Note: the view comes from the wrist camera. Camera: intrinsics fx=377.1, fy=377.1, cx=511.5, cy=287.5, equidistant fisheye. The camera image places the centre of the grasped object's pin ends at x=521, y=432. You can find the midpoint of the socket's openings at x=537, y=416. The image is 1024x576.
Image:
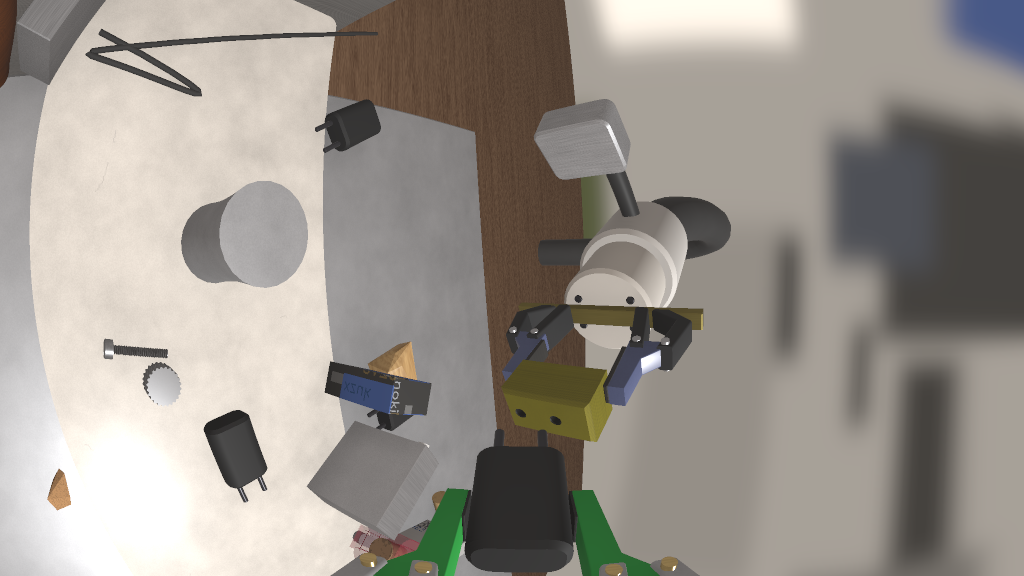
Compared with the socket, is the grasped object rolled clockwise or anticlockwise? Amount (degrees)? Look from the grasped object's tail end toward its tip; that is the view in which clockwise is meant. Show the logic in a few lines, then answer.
Across its tip, its midline runs from x=495, y=431 to x=546, y=432
Matched to the socket, that would run from x=496, y=435 to x=546, y=427
So it's rolled about 14° clockwise
Answer: clockwise, 14 deg
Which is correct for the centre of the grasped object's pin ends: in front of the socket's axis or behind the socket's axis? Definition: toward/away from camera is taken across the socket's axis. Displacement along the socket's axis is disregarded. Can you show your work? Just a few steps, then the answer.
Tip at x=521, y=432, socket at x=537, y=416
Gap along the axis ≈ 12.9 mm
Pushed straight in, it lands at x=534, y=412
Its miss has a component of 1.8 px toward the viewer
Scale that way ≈ 1.18 px/mm
Offset = 1.8 / 1.18 = 1.5 mm
Answer: in front
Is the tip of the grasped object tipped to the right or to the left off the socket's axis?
left
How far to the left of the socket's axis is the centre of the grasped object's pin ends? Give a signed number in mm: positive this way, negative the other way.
+2.4
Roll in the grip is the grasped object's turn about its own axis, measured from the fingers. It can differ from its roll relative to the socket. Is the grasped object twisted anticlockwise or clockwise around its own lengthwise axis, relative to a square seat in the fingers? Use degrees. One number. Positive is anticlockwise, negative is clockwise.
0
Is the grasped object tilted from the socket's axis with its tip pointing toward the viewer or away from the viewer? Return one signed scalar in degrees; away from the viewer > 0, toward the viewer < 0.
+21
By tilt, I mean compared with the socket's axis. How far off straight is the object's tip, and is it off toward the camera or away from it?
21°, away from the camera
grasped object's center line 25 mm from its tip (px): x=520, y=473
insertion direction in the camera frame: [0.50, -0.47, 0.73]
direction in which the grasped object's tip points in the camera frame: [0.03, -0.36, 0.93]
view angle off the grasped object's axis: 43 deg
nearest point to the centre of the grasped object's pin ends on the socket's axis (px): x=524, y=436
